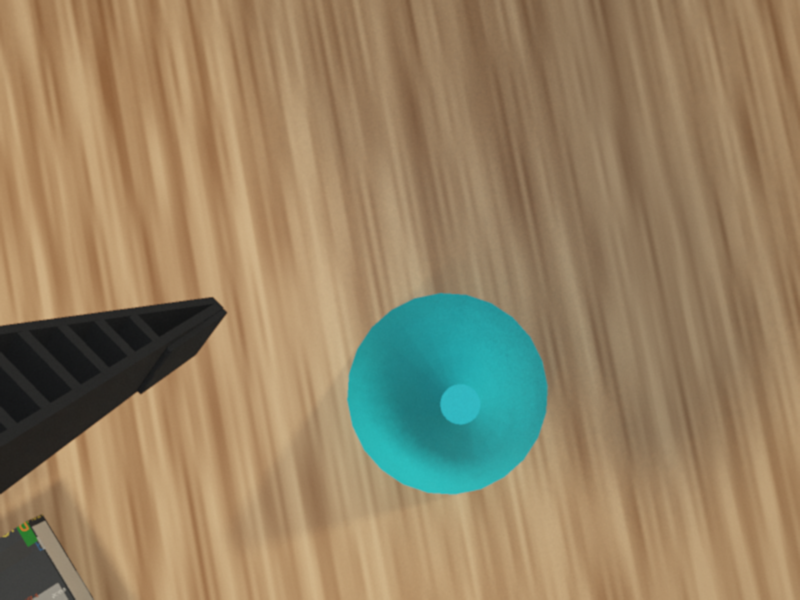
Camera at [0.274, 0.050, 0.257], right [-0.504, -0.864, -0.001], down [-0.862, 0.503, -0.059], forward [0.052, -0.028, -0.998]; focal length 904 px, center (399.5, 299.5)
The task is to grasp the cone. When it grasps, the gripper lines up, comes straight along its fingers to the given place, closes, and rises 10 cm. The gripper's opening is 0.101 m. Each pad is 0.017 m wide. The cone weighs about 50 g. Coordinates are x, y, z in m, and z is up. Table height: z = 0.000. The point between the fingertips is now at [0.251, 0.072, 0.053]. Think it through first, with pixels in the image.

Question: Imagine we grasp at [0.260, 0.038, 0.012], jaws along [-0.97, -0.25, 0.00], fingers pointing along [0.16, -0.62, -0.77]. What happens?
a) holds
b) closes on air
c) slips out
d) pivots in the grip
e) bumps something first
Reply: Open fingertips: [334, 247] and [600, 513]
Their height above the table: 0.012 m
Way in: clear.
The fingers overlap it by 0.035 m from their tips.
Width at the pads: 0.050 m
Once gripped, the pads press on it about 25° from head-on.
Weight: about 50 g
Center of mass: [450, 395]
The pads can hold that.
Answer: a
